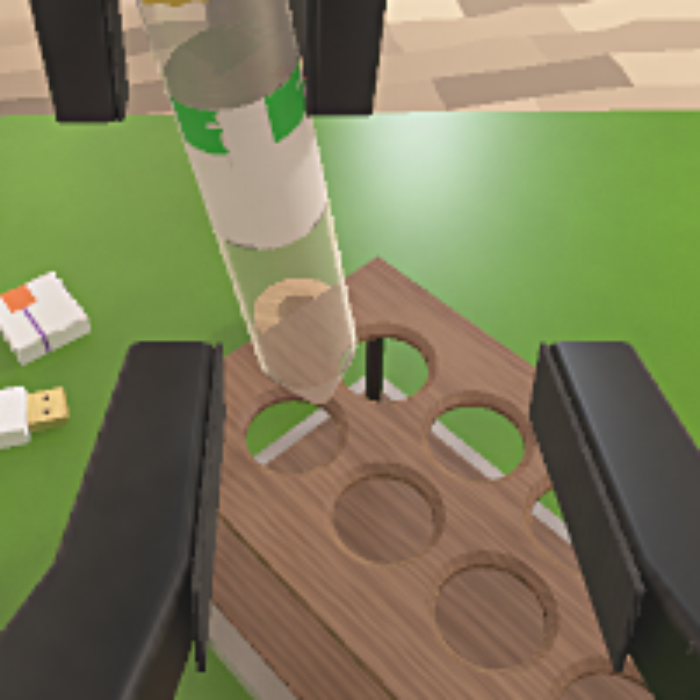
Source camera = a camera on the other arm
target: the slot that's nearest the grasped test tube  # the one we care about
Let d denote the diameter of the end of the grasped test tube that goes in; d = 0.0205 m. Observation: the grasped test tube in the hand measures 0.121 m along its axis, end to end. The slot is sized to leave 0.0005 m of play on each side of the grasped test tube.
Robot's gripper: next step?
Tilt the grasped test tube's upper end 8 degrees right and 5 degrees farther from the camera, pivoting on its tip. Move the grasped test tube 6.5 mm left. Then push it straight in.
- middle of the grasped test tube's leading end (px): (319, 394)
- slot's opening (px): (292, 429)
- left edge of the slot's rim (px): (245, 431)
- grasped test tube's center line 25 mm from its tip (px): (301, 326)
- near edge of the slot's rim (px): (293, 469)
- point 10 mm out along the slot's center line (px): (290, 401)
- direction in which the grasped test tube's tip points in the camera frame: [0.18, 0.63, 0.76]
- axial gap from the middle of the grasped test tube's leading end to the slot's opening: 12.2 mm
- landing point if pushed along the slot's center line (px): (320, 428)
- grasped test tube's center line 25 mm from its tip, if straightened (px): (317, 316)
